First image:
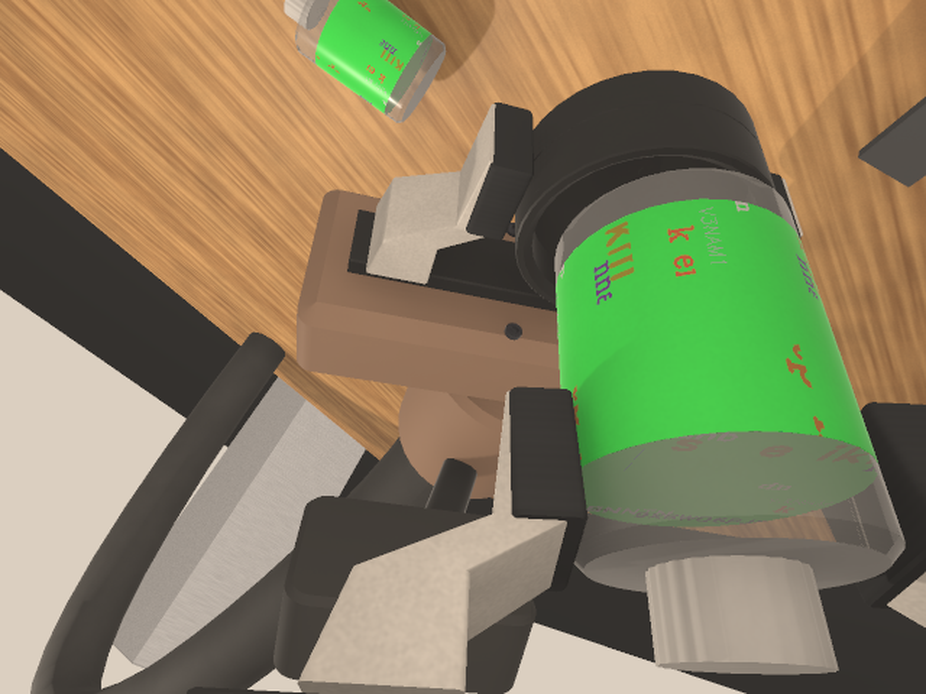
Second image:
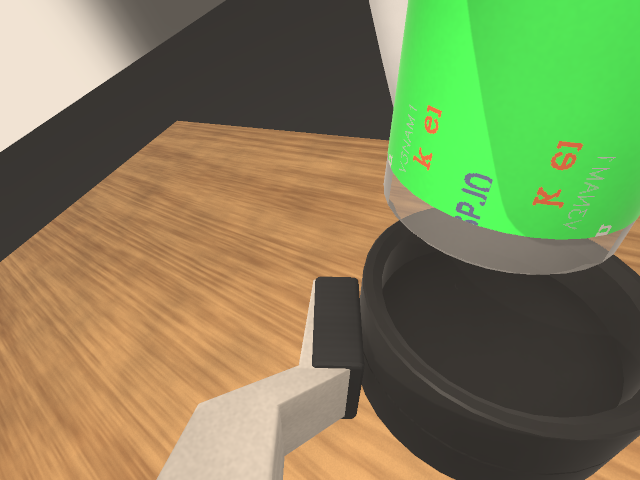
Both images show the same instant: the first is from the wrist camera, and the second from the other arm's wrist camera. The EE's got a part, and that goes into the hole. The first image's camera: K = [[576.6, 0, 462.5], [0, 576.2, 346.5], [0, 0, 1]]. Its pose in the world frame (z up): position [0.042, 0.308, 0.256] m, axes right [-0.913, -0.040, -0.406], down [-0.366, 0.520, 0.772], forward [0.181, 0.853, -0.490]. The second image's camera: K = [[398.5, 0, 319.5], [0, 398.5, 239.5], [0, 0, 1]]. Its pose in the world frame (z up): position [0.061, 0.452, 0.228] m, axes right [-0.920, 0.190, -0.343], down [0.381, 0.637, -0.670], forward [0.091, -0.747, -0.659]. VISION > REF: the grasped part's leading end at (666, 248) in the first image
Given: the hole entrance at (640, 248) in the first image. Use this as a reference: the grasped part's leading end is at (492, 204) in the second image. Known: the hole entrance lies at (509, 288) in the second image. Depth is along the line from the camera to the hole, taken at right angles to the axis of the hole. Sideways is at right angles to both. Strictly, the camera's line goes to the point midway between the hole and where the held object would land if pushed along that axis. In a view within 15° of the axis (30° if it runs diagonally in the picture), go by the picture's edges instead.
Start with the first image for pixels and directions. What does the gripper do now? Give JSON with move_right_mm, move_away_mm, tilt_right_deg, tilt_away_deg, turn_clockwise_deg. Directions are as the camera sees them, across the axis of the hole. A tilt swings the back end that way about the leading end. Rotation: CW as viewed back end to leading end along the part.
{"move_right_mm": -5.0, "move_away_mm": 11.7, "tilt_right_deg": 0, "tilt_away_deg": 0, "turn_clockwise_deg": 0}
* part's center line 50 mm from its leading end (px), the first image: (711, 497)
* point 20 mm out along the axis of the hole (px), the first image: (651, 321)
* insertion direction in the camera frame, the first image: [0.05, -0.85, 0.52]
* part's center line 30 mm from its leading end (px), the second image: (549, 41)
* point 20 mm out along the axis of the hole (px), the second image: (549, 203)
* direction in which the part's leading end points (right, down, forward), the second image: [-0.01, 0.77, 0.64]
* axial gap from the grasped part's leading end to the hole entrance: 11.1 mm
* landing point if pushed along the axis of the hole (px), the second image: (477, 245)
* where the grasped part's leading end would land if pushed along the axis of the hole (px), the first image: (658, 207)
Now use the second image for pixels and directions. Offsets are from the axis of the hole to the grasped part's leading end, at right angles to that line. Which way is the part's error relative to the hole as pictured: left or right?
Left
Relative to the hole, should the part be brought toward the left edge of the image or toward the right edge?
It should be brought toward the right edge.
